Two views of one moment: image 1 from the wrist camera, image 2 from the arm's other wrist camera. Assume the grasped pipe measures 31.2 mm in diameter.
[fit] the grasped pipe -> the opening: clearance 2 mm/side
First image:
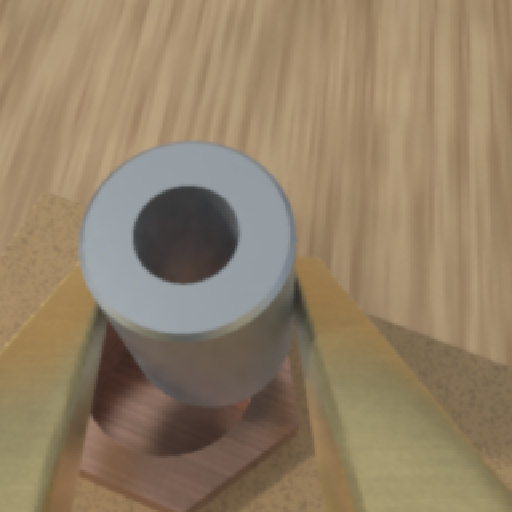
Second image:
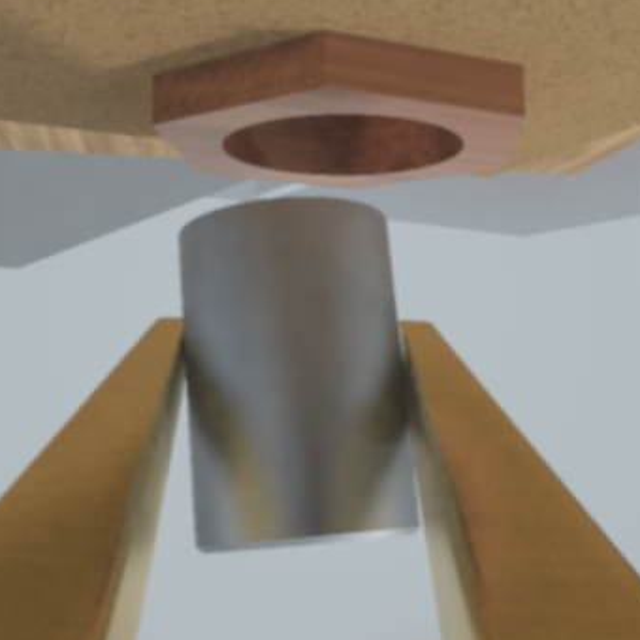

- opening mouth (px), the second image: [342, 148]
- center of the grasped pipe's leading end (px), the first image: [211, 326]
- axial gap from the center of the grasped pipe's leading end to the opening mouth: 11.8 mm
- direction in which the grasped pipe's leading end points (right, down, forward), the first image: [0.07, 0.39, 0.92]
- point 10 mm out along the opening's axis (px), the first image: [166, 350]
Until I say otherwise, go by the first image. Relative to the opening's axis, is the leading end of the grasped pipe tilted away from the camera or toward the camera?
away
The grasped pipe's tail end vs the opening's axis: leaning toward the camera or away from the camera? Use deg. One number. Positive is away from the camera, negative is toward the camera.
-8
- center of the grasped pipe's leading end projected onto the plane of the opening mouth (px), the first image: [211, 351]
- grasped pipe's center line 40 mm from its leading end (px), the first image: [189, 247]
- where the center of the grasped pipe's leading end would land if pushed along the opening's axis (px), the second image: [283, 155]
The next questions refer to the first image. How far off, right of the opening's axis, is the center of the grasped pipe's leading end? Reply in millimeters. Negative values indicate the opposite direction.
+8.9
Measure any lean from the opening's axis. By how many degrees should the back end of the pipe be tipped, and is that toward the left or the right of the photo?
6°, toward the right.
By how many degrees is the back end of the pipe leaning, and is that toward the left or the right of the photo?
6°, toward the left.
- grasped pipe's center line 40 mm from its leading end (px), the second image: [305, 505]
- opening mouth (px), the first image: [168, 370]
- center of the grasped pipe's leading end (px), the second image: [283, 232]
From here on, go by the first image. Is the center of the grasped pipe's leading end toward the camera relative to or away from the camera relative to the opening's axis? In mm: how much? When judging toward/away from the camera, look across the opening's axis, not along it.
away, 3.8 mm
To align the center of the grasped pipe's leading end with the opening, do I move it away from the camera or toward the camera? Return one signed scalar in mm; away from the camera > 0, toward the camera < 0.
-3.8
